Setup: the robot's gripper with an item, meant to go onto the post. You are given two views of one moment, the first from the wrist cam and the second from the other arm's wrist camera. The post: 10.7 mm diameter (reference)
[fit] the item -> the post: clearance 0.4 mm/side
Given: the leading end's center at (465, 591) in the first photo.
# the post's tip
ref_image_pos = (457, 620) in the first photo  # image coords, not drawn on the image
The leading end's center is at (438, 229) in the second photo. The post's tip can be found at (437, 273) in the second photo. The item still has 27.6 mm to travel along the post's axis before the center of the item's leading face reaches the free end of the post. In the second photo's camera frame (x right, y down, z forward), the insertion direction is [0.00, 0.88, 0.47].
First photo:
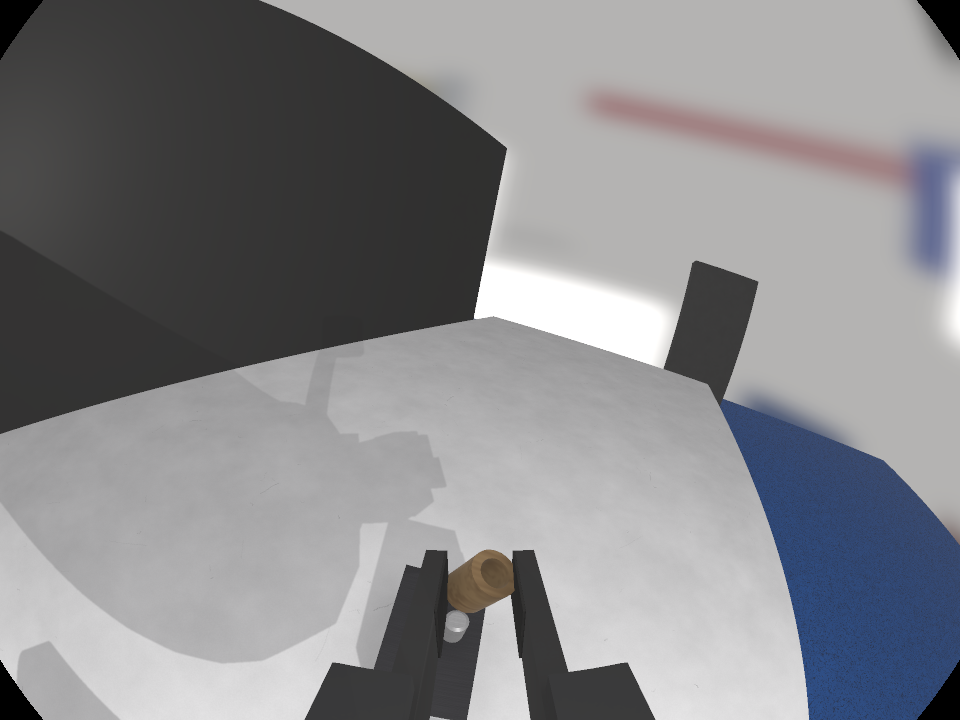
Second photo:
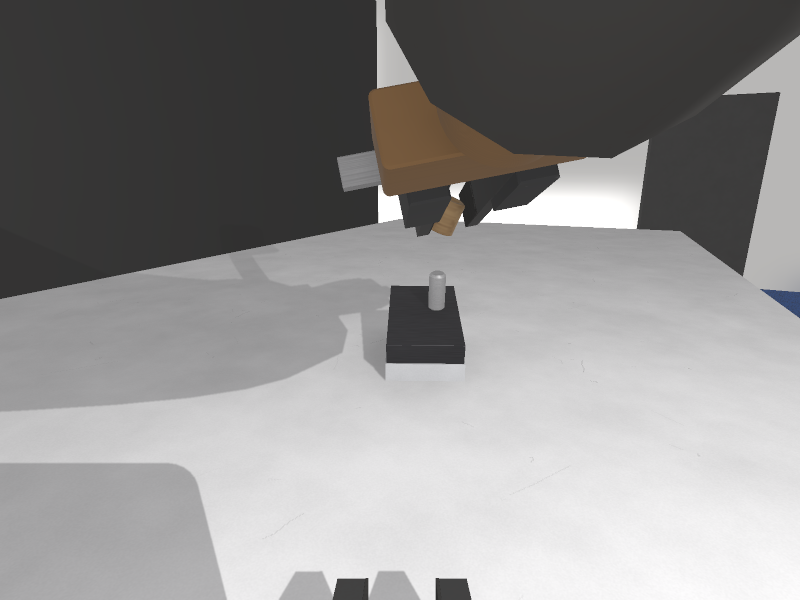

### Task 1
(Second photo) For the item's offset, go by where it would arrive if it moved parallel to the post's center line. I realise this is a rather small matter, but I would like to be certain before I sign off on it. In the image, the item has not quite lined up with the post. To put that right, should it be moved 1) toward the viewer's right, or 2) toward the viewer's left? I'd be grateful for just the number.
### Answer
1
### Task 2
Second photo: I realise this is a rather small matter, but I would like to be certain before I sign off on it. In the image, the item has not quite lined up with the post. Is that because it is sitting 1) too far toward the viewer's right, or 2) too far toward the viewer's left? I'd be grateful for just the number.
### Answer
2
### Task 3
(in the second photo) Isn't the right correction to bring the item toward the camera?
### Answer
Yes
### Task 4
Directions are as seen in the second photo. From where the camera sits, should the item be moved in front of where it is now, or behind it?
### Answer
in front
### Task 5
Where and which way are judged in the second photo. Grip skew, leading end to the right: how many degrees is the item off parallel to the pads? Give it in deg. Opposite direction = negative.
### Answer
-31
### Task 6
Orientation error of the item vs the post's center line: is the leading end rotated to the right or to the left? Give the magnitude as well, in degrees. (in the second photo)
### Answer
21° left
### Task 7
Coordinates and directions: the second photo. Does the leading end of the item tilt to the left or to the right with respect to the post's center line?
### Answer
Left
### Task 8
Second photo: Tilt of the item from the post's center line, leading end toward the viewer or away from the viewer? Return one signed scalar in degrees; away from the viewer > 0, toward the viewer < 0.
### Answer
-5
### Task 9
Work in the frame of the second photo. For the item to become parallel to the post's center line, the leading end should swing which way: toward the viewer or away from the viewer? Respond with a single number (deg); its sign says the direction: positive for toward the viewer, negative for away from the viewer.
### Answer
-5
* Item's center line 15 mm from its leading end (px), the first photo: (487, 578)
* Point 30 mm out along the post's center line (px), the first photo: (466, 597)
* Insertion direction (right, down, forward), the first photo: [-0.16, 0.85, 0.50]
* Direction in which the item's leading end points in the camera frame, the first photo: [-0.52, 0.74, 0.44]
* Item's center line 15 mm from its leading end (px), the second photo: (448, 207)
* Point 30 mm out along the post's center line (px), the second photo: (439, 227)
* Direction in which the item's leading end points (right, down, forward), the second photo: [-0.37, 0.84, 0.39]
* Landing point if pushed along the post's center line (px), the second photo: (436, 270)
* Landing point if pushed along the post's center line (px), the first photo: (457, 612)
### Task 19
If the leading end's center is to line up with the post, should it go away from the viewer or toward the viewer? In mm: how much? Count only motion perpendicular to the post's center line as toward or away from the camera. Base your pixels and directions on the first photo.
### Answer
4 mm toward
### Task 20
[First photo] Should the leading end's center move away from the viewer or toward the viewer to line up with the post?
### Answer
Toward
